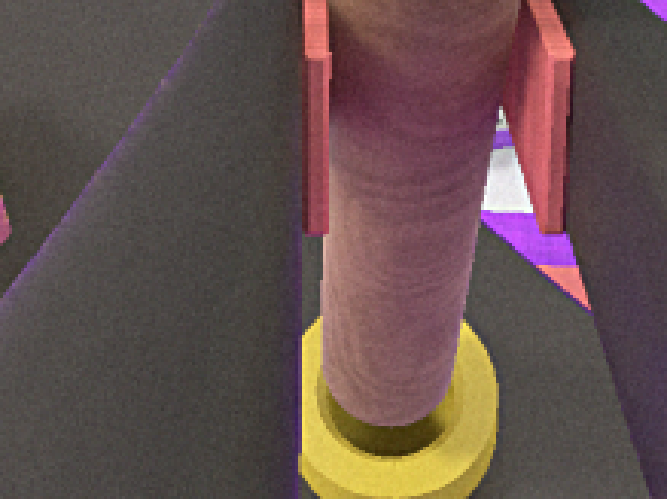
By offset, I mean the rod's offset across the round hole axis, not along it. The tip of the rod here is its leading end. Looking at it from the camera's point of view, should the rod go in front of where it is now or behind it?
behind
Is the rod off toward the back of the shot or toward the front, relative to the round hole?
Toward the front
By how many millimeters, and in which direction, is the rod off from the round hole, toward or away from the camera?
2.0 mm toward the camera
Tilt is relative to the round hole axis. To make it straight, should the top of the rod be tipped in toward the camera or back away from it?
It should be tipped 9 degrees back away from the camera.
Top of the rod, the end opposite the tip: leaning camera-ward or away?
Camera-ward
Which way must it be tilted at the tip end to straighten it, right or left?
right
